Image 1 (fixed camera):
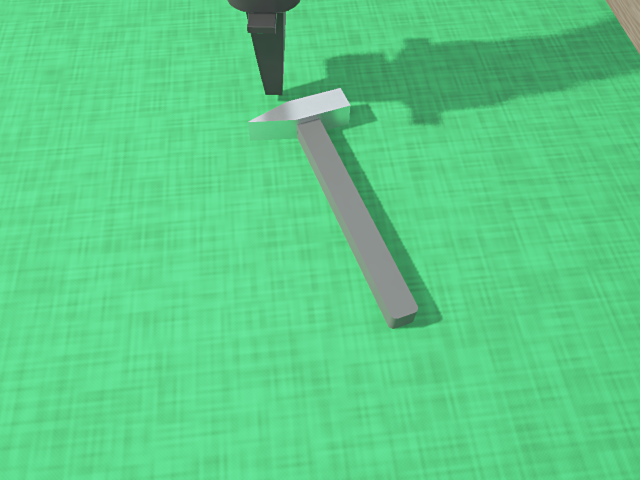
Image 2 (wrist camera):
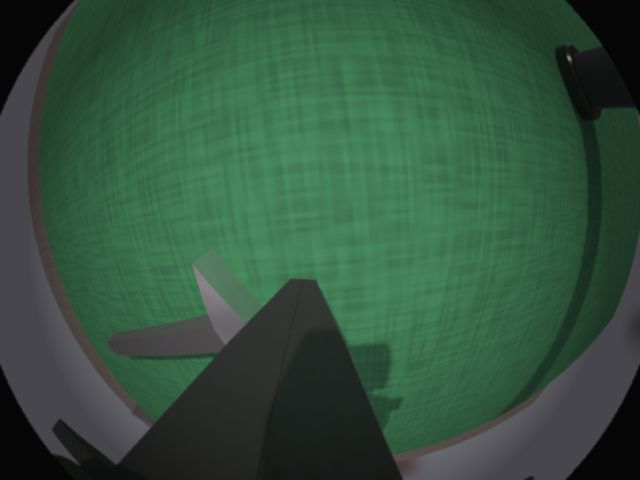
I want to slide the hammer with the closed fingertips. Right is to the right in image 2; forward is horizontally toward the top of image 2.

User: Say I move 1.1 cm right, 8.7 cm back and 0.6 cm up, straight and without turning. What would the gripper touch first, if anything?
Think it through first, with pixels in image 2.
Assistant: Path of the gripper's tip: (303, 290) to (322, 389)
Height above the table: 0.8 cm to 1.4 cm
Nothing is in the way.
Answer: Nothing

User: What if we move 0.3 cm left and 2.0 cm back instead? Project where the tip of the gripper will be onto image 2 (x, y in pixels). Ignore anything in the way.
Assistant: (299, 318)
